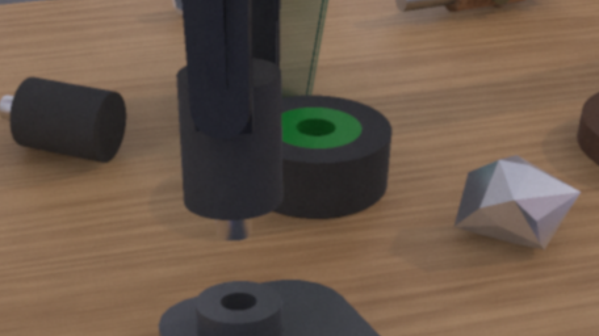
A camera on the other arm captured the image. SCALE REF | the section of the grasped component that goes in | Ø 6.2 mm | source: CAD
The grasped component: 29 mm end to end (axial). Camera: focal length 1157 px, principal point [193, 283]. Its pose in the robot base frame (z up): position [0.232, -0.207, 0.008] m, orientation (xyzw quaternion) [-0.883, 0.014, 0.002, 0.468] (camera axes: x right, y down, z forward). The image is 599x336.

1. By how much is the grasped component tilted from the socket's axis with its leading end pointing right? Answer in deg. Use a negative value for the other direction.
0
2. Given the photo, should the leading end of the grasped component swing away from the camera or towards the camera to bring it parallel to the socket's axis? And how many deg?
0 degrees
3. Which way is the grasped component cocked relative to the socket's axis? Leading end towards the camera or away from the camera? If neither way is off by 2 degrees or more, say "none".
none
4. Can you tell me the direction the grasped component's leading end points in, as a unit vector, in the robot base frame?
[0.03, -0.10, -0.99]
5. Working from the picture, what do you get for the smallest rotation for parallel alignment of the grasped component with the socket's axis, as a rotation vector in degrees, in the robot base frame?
[0, 0, 0]
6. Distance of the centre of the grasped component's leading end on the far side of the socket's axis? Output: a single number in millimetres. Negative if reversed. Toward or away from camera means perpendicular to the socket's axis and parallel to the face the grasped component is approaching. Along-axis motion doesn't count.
7.5
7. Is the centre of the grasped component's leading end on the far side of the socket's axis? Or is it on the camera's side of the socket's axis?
far side
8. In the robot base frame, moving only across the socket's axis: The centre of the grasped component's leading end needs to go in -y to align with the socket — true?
yes
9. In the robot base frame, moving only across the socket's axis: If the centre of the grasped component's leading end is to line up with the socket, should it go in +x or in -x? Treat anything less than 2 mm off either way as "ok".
ok
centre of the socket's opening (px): [238, 301]
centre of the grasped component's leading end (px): [234, 233]
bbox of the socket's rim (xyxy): [220, 292, 257, 310]
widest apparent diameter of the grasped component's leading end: 35 px
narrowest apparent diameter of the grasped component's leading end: 15 px
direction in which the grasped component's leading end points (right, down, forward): [0.05, 0.88, 0.48]
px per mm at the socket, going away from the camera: 2.8
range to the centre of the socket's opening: 20.1 cm
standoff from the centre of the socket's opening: 9.5 mm
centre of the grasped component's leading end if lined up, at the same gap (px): [236, 252]
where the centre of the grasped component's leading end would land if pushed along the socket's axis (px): [236, 281]
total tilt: 0 degrees
